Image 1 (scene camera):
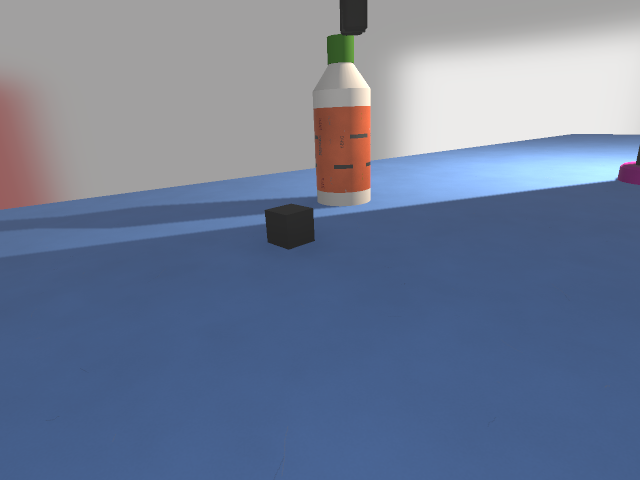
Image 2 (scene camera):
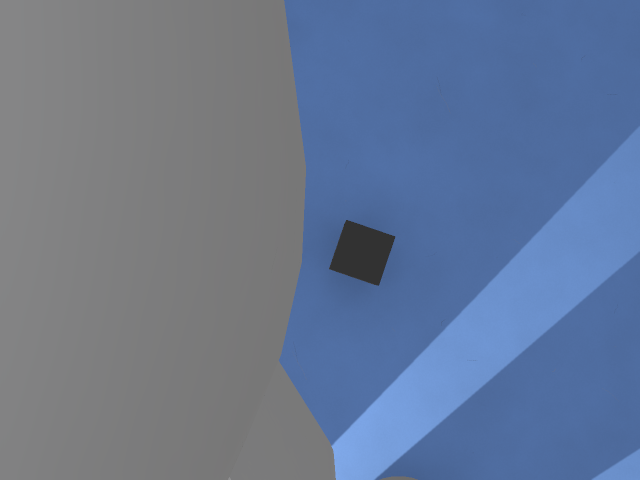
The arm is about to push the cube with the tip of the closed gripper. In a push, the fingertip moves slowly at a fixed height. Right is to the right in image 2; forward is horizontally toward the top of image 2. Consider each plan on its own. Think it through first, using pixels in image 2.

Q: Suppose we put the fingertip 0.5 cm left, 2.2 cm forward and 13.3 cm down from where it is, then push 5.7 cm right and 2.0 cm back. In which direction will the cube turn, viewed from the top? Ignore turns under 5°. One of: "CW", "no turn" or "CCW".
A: Center of mass: (360, 253)
Path: (253, 225) to (357, 261)
Looking along the push, its line passes 0.5 cm right of the center of mass.
Pushing on the right turns it counterclockwise.
Answer: CCW

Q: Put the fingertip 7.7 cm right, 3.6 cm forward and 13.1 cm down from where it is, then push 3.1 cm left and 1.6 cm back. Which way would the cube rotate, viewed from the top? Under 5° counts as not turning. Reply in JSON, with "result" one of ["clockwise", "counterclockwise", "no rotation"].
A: Center of mass: (360, 253)
Path: (403, 198) to (347, 227)
Looking along the push, its line passes 1.6 cm right of the center of mass.
Pushing on the right turns it counterclockwise.
Answer: {"result": "counterclockwise"}
